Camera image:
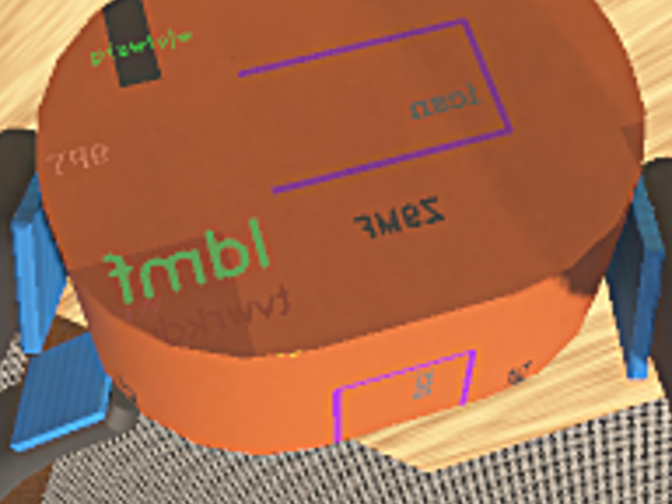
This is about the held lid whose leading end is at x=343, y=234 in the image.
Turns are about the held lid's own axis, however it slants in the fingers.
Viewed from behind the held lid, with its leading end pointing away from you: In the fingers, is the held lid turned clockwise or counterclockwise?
counterclockwise

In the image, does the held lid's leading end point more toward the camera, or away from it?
away
